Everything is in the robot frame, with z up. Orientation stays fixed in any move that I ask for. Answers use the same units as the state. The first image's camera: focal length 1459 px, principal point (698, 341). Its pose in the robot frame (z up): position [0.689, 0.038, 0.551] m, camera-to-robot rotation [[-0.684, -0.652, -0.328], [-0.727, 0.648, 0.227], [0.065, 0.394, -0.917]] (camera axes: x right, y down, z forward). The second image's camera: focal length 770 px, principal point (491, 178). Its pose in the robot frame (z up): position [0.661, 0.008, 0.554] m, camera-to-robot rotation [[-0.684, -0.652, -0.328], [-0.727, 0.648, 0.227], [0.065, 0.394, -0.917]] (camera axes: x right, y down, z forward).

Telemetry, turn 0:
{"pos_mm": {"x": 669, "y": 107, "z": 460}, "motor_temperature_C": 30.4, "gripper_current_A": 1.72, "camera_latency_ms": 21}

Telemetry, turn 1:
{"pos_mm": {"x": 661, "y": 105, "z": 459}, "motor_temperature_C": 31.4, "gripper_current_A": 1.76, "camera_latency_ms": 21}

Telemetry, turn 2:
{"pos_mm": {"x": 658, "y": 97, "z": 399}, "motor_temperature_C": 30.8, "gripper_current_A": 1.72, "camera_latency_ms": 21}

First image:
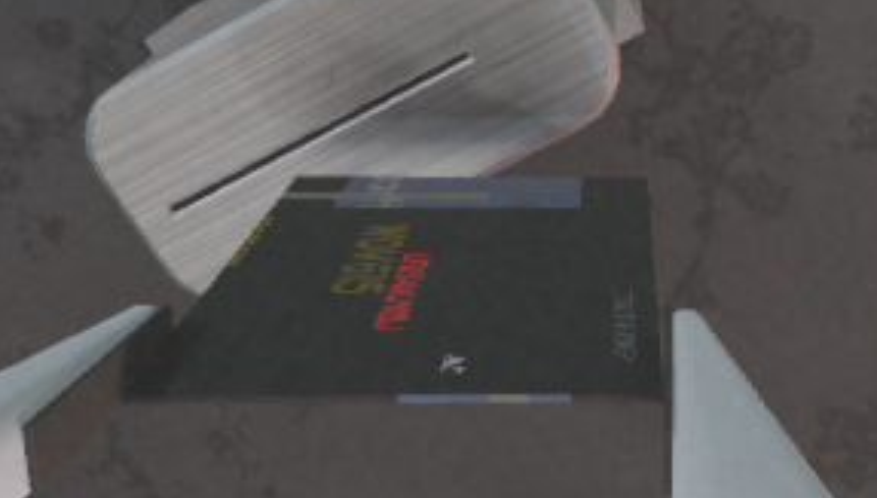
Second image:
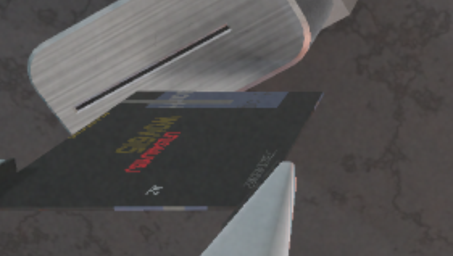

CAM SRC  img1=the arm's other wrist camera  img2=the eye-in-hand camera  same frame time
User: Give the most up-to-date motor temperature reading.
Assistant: 30.8 C
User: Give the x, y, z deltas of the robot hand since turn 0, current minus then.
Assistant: {"x": -11, "y": -10, "z": -61}
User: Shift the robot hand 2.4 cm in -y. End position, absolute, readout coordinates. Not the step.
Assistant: {"x": 658, "y": 73, "z": 399}
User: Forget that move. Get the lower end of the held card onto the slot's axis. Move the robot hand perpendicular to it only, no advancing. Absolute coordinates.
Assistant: {"x": 679, "y": 111, "z": 399}
